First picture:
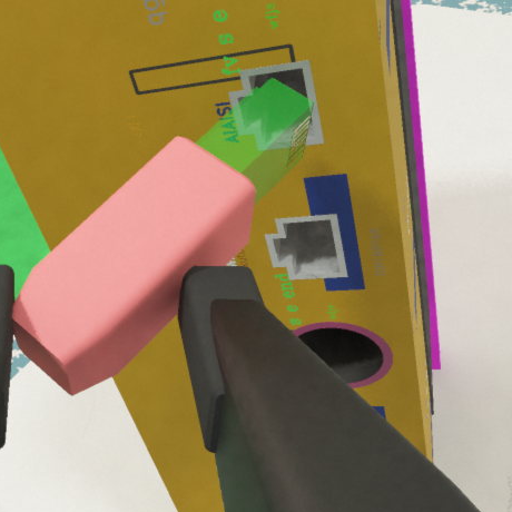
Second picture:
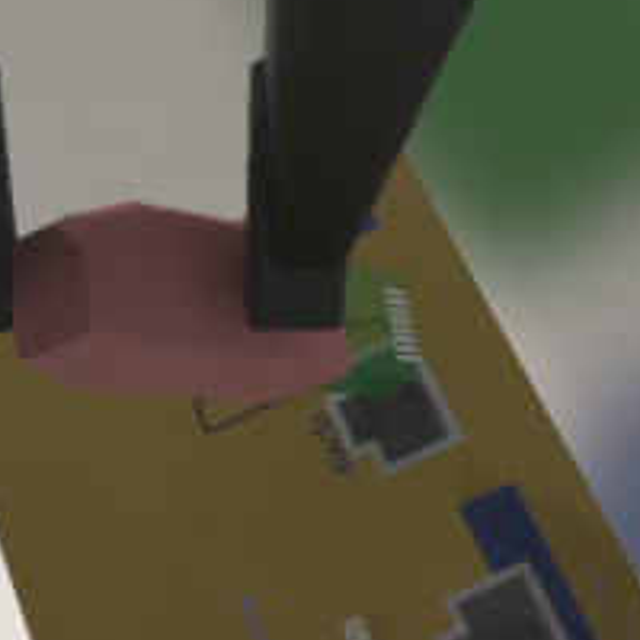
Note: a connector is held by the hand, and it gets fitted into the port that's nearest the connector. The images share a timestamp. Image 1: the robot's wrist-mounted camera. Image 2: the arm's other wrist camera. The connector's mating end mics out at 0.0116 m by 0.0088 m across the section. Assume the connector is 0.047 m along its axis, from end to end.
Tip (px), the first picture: (288, 117)
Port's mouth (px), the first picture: (282, 107)
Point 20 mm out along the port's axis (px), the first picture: (270, 203)
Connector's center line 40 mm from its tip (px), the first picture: (79, 318)
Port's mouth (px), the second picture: (396, 401)
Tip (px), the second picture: (388, 335)
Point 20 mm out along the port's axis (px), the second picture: (369, 322)
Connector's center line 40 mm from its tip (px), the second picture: (106, 295)
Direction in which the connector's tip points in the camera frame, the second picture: [0.69, 0.12, 0.72]
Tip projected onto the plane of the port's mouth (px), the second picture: (398, 365)
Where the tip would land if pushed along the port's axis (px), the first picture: (292, 83)

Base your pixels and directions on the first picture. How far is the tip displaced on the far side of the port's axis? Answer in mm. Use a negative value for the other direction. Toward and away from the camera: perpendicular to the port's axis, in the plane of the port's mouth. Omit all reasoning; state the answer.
-4.2

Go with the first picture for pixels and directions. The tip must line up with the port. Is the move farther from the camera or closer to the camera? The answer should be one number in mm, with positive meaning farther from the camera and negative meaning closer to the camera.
+4.2

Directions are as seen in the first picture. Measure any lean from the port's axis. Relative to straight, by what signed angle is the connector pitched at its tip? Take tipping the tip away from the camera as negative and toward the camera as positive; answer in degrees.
+12°

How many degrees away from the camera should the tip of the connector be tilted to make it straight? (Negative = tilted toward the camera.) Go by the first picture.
12°

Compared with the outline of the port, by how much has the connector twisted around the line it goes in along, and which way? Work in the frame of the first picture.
Clockwise, 20°.

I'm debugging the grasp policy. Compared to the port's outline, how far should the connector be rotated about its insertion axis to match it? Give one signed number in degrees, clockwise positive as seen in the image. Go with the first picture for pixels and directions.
-20°

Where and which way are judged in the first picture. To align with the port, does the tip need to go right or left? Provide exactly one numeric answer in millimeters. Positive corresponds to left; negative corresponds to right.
+1.0

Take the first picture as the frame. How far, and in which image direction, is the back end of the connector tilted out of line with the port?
33° to the left

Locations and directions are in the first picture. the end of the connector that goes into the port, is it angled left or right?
right
